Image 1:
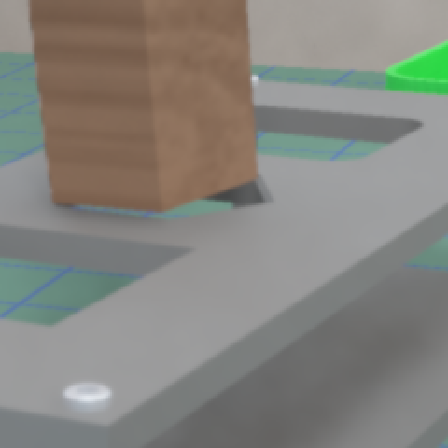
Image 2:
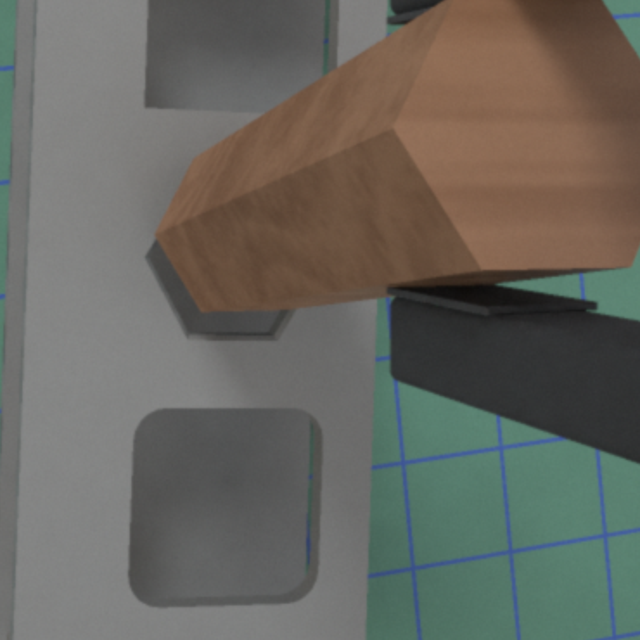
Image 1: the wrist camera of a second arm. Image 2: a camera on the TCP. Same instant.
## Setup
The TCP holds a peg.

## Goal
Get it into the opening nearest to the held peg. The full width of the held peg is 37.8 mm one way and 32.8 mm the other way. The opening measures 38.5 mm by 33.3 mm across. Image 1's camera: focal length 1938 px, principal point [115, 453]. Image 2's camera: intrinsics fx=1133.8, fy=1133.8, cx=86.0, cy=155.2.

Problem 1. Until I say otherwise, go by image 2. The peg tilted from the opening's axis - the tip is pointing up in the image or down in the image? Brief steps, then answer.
Tip at [240, 233]
50 mm back along its center line: [331, 201]
If it were straight, that would be at [329, 252]
The difference has a component of 49.4 px up in the image
At about 5.86 px/mm, that's 49.4 / 5.86 = 8.4 mm
Its back end leans asin(8.4 / 50) = 10° that way, so its tip points down in the image
Answer: down
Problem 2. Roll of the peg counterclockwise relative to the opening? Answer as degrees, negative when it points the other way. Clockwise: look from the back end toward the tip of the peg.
2
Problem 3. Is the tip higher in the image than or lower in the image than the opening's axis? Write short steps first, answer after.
Tip at [240, 233], opening at [235, 259]
Gap along the axis ≈ 4.6 mm
Pushed straight in, it lands at [233, 232]
Its miss has a component of 25.8 px up in the image
Scale that way ≈ 4.6 px/mm
Offset = 25.8 / 4.6 = 5.6 mm
Answer: higher
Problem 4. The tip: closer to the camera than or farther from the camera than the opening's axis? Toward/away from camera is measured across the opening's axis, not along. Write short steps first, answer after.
Image 2: tip at [240, 233], opening at [235, 259]
Image 1: tip at [149, 169], opening at [161, 189]
Let g be the gap along the axis, d the offset away from image 2's camera, and s the offset downward in image 2
s ≈ -5.6 mm
In image 2 it looks -0.6 mm out along the axis: 0.31 g + 0.95 d + 0.03 s = -0.6
In image 1 it looks 3.2 mm out along the axis: 0.97 g + 0.14 d + 0.18 s = 3.2
Solving: g = 4.6 mm, d = -2.0 mm
Answer: closer
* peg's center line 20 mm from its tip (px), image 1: [138, 49]
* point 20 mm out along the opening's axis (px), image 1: [161, 68]
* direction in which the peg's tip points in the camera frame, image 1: [0.09, 0.87, 0.49]
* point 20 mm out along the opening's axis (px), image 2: [266, 267]
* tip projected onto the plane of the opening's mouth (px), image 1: [149, 197]
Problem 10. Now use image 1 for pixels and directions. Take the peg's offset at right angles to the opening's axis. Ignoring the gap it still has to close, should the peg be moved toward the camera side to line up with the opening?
No
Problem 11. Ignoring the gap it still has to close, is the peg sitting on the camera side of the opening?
Yes
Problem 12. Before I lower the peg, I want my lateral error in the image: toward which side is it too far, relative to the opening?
The left.
